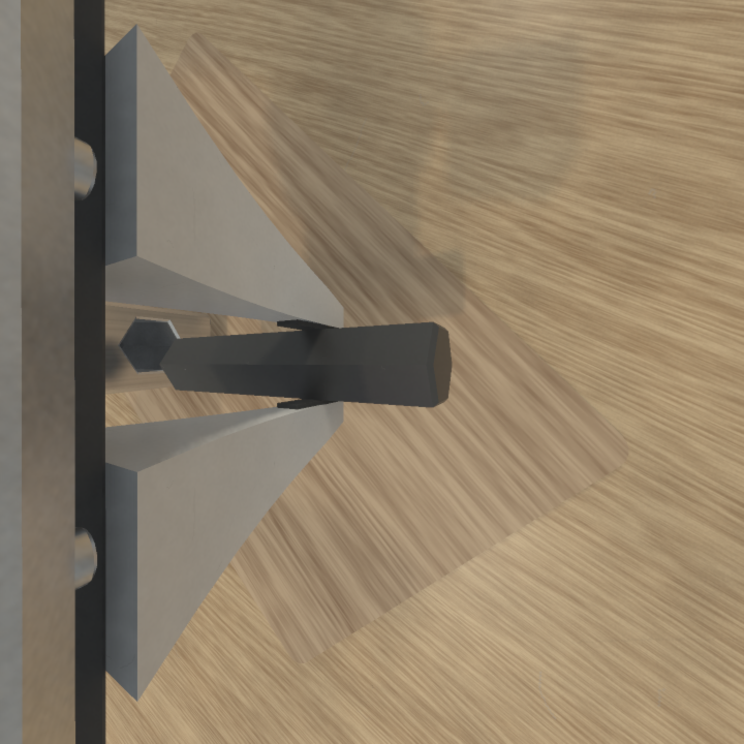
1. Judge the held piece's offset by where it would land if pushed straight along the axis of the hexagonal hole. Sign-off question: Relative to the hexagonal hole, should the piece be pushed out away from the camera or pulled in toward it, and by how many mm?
Out away from the camera, 4.3 mm

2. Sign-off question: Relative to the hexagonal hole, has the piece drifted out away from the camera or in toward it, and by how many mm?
In toward the camera, 4.3 mm

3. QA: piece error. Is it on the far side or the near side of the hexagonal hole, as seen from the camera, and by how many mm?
Near side, 4.3 mm

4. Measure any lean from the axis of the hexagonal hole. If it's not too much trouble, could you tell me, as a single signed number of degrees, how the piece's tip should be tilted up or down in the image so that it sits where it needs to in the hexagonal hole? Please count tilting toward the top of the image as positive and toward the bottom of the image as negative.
+2°

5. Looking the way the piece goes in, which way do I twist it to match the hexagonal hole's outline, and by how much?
Counterclockwise, 3°

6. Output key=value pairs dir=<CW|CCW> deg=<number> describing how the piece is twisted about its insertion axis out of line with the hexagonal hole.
dir=CW deg=3

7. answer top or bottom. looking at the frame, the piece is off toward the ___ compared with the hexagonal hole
bottom

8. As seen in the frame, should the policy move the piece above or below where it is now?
Above

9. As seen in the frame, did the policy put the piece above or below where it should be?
Below

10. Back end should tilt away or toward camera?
away

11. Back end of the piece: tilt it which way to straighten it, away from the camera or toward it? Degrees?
Away from the camera, 7°
